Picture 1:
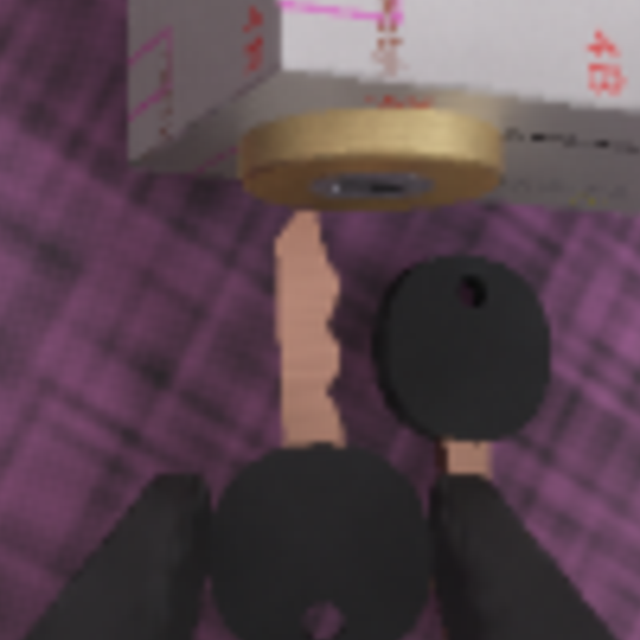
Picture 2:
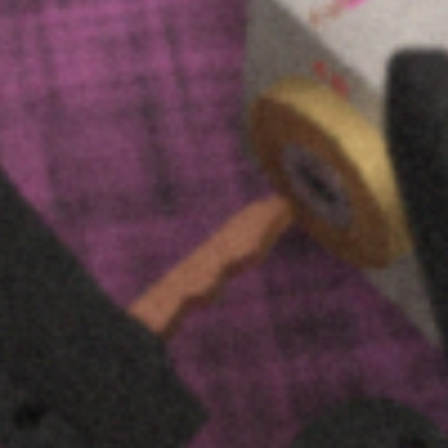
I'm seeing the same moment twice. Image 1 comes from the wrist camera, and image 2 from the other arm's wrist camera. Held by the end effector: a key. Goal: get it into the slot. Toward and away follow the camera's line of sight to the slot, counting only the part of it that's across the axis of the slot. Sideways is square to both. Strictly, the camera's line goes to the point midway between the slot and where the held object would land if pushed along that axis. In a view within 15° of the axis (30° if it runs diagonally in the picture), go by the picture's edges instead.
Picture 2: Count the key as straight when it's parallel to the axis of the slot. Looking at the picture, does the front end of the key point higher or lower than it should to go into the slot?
higher
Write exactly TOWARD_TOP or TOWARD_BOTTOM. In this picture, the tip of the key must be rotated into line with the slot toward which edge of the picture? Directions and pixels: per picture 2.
TOWARD_BOTTOM
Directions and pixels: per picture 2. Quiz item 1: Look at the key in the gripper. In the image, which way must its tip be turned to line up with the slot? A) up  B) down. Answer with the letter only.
B
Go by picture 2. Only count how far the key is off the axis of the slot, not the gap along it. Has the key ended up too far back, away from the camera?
Yes
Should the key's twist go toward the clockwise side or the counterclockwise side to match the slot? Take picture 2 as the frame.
clockwise
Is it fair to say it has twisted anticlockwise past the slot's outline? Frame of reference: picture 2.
Yes
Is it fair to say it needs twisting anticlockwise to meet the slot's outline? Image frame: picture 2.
No
